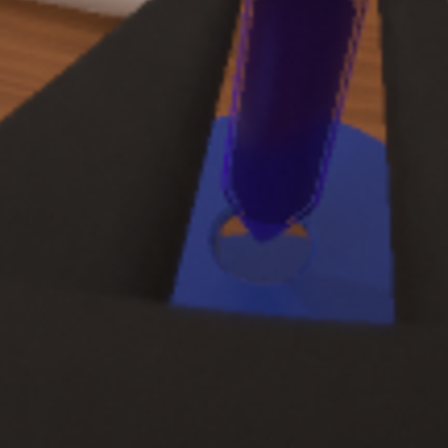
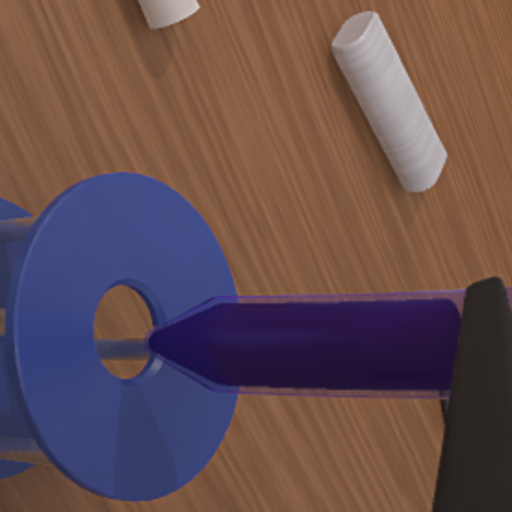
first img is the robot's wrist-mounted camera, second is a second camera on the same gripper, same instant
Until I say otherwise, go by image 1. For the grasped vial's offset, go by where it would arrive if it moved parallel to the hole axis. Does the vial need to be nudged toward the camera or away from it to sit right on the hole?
Away from it

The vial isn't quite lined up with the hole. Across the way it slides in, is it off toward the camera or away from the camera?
toward

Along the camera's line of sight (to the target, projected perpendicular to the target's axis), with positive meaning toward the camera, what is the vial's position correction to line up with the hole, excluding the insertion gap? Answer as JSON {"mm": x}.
{"mm": -3}

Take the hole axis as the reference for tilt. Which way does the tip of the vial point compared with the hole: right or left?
Left

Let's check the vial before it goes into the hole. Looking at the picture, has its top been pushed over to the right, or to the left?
Right

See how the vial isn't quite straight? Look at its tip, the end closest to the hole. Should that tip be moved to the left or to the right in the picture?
Right
